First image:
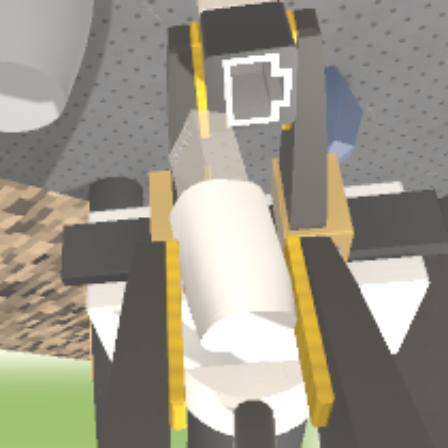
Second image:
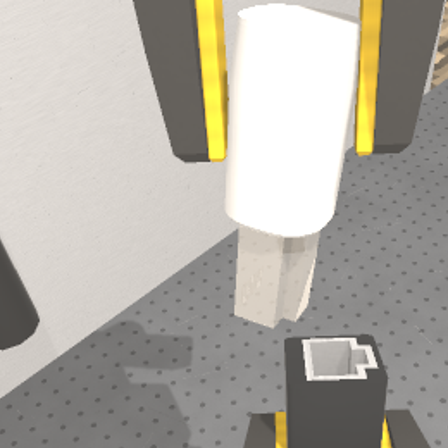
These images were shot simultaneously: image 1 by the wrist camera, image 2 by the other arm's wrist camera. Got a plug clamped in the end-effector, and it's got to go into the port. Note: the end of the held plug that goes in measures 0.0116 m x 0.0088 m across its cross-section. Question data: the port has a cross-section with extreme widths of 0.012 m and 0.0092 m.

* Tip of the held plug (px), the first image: (197, 134)
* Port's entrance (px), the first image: (251, 91)
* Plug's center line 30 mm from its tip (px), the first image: (236, 286)
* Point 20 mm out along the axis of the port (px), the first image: (265, 164)
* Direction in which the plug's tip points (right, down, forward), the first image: [-0.14, -0.82, 0.56]
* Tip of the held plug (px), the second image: (269, 304)
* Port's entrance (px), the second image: (332, 357)
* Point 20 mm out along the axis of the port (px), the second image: (336, 237)
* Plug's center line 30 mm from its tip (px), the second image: (292, 92)
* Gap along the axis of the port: 10 mm
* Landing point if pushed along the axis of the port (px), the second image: (271, 360)
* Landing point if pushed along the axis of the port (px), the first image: (194, 99)

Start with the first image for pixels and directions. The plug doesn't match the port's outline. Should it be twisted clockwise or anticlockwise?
anticlockwise

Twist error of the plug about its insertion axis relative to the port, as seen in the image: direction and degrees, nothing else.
clockwise 24°

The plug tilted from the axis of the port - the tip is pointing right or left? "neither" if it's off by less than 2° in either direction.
Left

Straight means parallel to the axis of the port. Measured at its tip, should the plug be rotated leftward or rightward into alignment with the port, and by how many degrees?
Rightward, 7°

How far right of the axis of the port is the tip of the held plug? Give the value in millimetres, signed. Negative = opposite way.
-10

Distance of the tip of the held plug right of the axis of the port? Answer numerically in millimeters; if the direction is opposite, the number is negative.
-10

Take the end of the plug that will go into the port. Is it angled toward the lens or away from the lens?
Toward the lens

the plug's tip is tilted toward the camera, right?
yes
